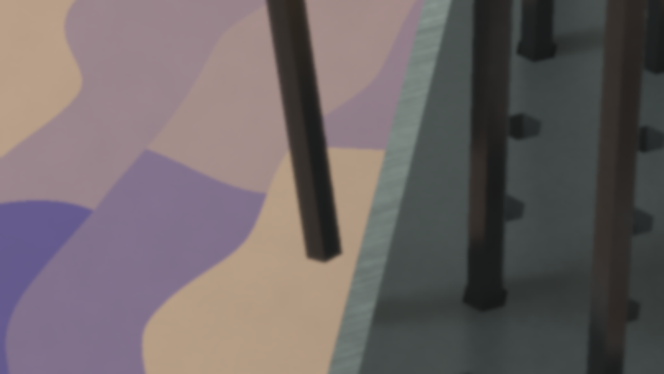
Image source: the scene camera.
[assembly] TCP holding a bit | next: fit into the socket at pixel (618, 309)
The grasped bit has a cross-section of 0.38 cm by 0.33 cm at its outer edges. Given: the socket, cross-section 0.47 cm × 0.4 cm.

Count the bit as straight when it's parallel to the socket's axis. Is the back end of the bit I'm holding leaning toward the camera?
Yes.
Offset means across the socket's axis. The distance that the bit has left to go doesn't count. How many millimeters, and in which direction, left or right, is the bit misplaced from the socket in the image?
27.4 mm, left
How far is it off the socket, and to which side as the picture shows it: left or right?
27.4 mm to the left
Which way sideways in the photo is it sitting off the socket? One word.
left
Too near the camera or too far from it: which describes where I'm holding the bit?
Too near the camera.
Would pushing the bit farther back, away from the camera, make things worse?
No
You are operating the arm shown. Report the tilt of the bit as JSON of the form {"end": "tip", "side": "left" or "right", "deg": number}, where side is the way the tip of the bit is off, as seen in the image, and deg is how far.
{"end": "tip", "side": "right", "deg": 5.5}
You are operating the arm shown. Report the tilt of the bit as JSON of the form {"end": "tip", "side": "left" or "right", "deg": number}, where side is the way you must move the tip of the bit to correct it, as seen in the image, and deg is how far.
{"end": "tip", "side": "left", "deg": 5.5}
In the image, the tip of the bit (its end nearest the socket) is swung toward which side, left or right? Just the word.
right
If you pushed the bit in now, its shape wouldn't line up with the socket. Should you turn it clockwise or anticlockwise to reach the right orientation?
Turn it clockwise.
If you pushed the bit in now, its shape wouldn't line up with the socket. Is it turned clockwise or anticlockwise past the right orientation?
It's turned anticlockwise past it.
